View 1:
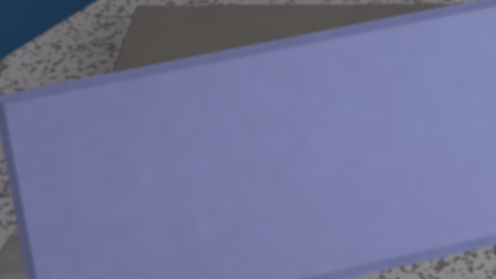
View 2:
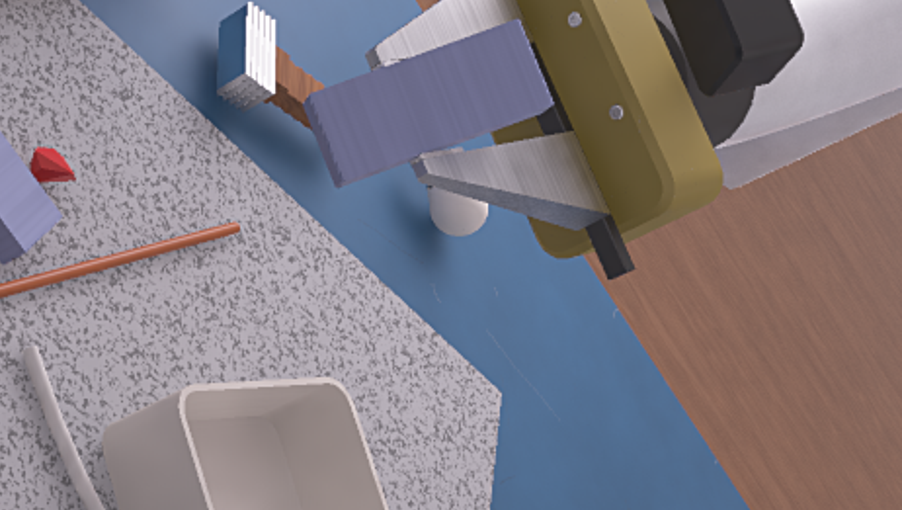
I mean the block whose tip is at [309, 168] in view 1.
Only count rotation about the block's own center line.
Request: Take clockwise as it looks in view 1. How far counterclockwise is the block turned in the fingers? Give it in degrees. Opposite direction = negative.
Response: 5

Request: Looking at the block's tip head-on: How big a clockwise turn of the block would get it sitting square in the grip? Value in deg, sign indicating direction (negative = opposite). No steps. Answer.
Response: -5

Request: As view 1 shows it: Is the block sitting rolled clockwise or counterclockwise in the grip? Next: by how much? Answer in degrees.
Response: Counterclockwise, 5 degrees

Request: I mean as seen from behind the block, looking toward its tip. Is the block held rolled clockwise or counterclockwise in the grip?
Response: Counterclockwise
